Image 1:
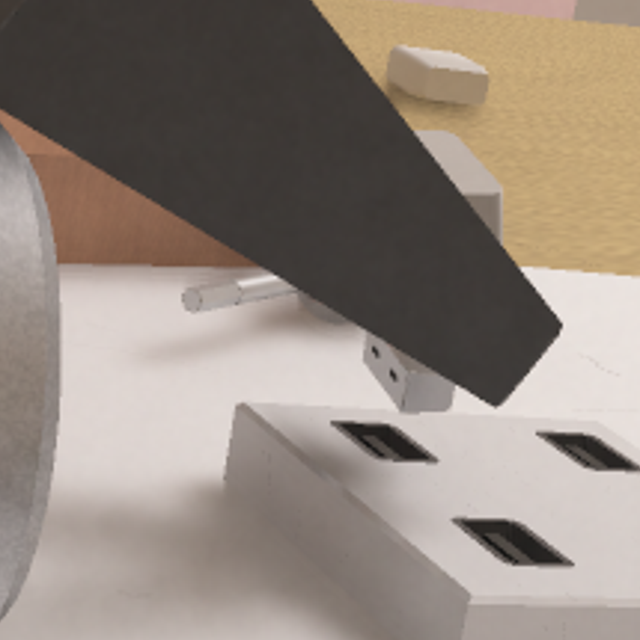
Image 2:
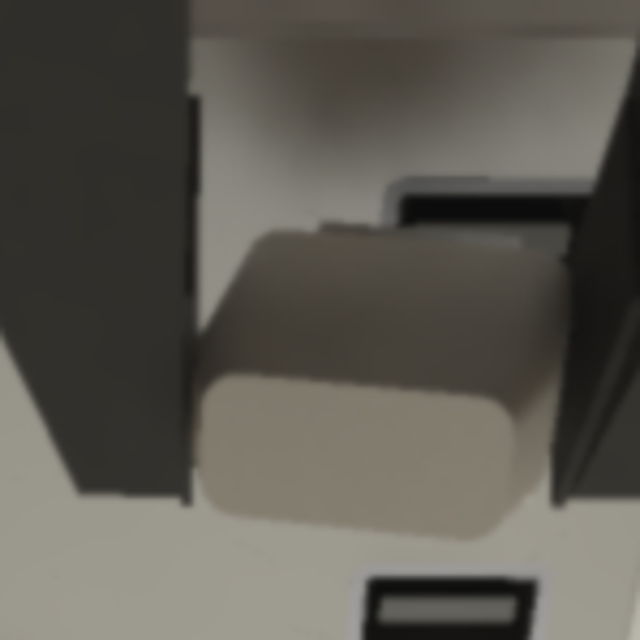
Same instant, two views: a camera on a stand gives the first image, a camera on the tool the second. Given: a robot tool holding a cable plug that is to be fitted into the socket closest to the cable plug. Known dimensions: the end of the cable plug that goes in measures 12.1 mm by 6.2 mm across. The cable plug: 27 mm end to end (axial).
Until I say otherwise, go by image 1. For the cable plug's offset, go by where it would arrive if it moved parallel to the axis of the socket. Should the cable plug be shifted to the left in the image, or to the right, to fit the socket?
It should be shifted to the left.
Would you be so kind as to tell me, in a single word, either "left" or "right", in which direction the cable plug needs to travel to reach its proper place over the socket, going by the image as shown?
left
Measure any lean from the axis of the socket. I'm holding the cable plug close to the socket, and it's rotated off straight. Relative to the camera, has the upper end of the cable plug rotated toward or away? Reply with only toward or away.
toward
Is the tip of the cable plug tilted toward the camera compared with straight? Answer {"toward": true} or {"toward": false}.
{"toward": false}
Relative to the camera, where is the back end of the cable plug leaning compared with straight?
Toward the camera
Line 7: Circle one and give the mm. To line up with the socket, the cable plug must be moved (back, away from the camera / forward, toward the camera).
Back, away from the camera, 6 mm
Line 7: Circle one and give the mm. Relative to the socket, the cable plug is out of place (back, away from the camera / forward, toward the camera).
Forward, toward the camera, 6 mm
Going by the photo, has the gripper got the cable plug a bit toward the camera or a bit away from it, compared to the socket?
A bit toward the camera, 6 mm.
